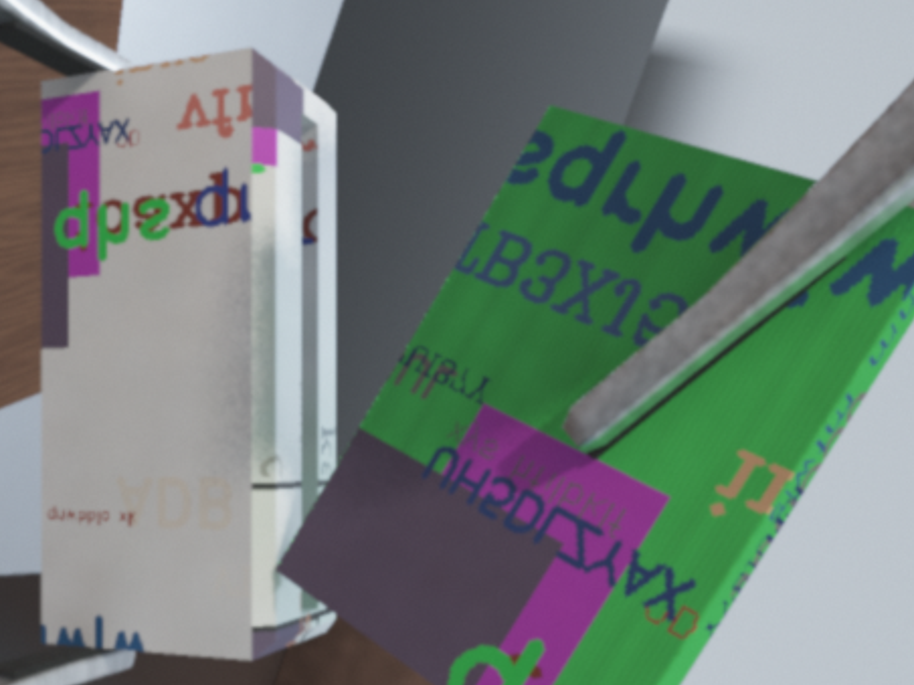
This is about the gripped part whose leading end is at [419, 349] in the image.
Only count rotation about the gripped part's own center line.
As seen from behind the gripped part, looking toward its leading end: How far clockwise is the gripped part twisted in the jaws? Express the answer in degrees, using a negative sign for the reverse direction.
+2
